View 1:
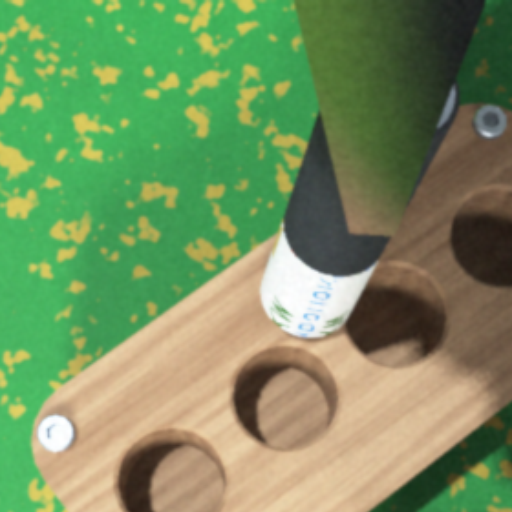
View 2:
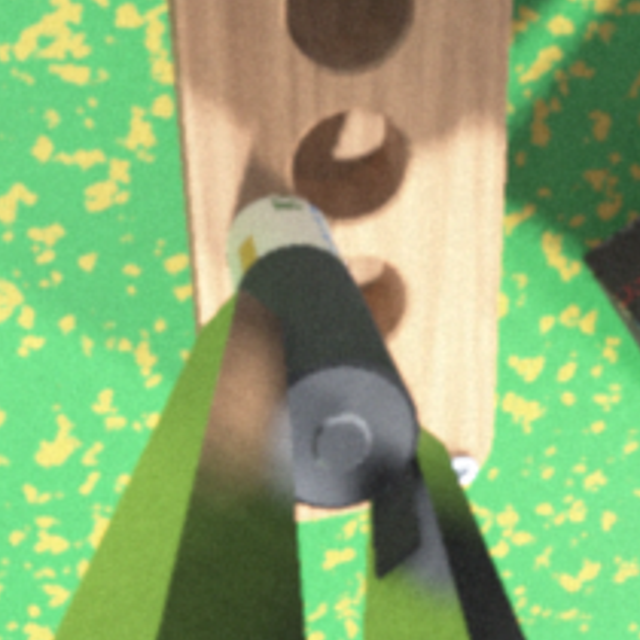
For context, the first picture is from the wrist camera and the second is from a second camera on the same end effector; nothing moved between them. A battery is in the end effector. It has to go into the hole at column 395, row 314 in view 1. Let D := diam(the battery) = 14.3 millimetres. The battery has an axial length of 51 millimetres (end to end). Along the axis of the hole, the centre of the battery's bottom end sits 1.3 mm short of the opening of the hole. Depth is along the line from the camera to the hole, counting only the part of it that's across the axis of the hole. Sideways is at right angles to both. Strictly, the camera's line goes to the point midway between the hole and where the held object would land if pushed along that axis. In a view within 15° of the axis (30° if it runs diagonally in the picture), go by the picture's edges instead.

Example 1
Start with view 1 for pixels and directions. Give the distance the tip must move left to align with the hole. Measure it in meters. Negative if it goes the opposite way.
-0.0138
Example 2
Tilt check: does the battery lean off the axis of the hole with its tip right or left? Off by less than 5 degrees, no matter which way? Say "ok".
ok
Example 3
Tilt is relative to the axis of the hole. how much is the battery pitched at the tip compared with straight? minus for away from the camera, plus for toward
+10°
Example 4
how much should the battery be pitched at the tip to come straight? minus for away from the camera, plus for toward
-10°
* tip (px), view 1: (306,295)
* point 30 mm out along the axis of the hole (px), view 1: (438,242)
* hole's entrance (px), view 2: (351,168)
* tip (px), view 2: (278,246)
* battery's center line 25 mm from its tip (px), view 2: (302,321)
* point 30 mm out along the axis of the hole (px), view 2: (415,283)
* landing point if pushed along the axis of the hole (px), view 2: (277,242)
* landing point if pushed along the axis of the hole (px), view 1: (305,298)
